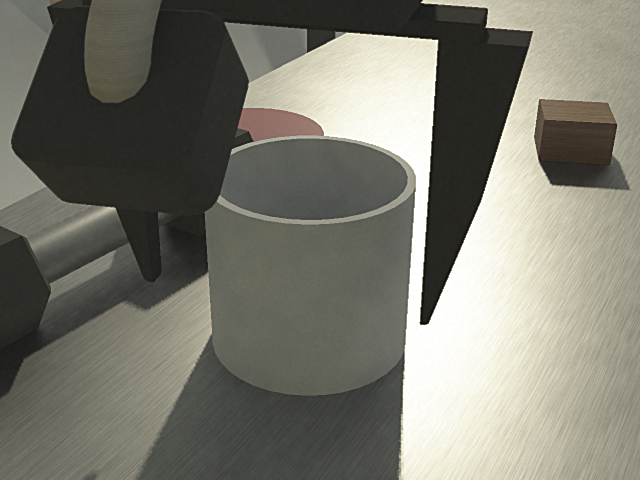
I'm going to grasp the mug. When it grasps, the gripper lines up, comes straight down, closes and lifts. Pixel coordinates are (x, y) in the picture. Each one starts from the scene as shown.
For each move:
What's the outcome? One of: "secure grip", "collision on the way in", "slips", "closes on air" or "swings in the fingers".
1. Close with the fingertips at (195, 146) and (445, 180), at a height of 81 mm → closes on air
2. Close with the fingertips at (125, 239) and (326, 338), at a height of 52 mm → closes on air
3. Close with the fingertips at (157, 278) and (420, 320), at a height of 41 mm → slips
